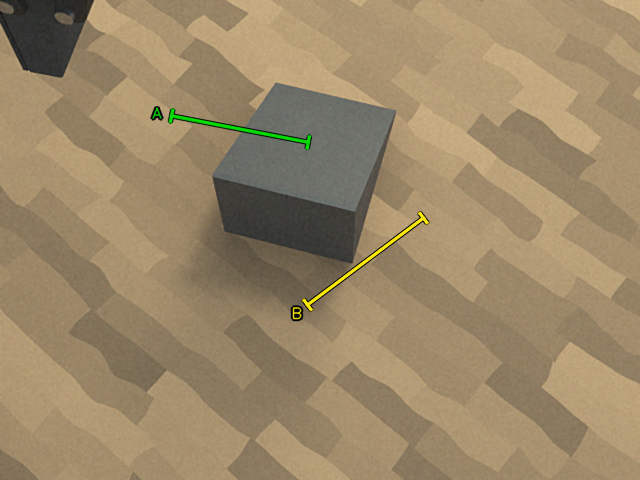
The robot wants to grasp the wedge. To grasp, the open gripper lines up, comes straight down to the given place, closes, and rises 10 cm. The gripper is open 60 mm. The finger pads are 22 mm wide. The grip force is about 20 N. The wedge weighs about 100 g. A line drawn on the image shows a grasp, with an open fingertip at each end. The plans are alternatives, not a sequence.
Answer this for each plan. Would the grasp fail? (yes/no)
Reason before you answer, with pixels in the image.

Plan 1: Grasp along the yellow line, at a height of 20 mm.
Open fingertips: (307, 304) and (423, 217)
Way in: clear.
The fingers overlap it by 30 mm from their tips.
They meet a corner or a slope.
That's too steep for friction to hold.
Answer: yes

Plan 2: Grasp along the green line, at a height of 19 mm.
Open fingertips: (171, 115) and (308, 142)
Way in: a finger hits the wedge at (307, 150).
Answer: yes
